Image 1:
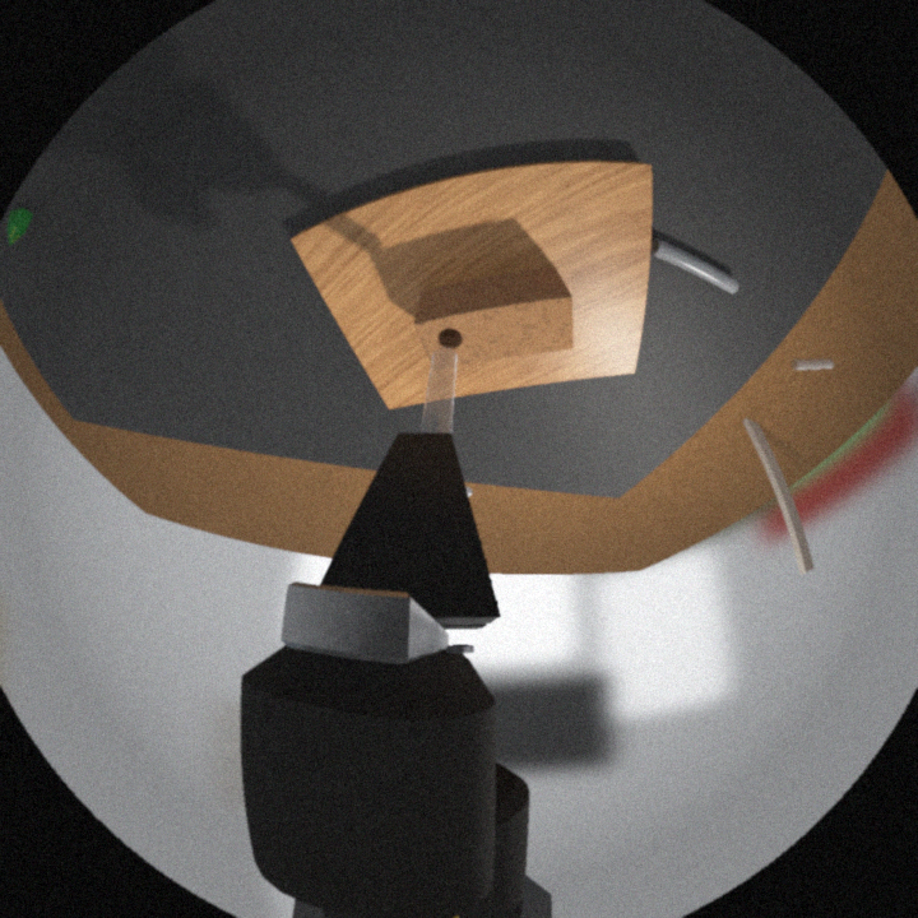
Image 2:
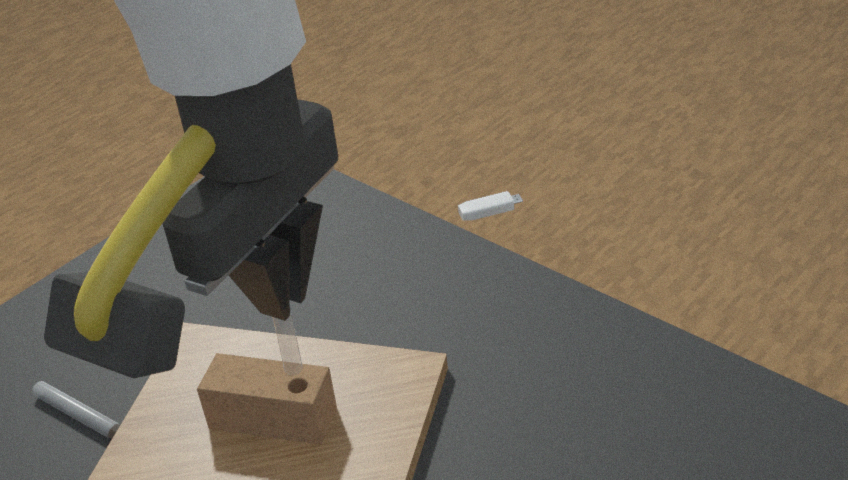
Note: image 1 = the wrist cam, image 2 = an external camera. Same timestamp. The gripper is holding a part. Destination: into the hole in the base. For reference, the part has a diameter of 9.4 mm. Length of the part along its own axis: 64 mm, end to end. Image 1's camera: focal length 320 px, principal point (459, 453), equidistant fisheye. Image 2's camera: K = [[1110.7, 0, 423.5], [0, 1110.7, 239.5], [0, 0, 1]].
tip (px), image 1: (445, 355)
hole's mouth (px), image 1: (449, 339)
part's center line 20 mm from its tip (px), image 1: (440, 390)
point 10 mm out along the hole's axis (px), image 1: (448, 353)
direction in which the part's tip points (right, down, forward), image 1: [0.04, -0.81, 0.58]
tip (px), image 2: (293, 369)
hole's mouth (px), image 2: (297, 385)
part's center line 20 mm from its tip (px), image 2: (287, 341)
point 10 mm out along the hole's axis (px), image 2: (294, 371)
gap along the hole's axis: 14.0 mm
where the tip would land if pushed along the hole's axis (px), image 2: (297, 388)
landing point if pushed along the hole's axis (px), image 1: (446, 335)
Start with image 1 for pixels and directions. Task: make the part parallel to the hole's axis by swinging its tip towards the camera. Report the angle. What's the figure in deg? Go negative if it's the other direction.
1
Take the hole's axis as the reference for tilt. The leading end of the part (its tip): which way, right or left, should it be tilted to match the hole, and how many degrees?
Left, 2°
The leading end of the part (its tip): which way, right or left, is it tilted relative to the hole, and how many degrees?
Right, 2°
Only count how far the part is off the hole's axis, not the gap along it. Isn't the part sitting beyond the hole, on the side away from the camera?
No
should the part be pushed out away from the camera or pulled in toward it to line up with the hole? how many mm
pushed out away from the camera, 1.6 mm
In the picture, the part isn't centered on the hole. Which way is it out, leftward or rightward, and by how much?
Leftward, 1.5 mm
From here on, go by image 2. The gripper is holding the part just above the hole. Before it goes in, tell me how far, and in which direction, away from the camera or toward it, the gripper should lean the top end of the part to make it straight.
2 degrees, away from the camera
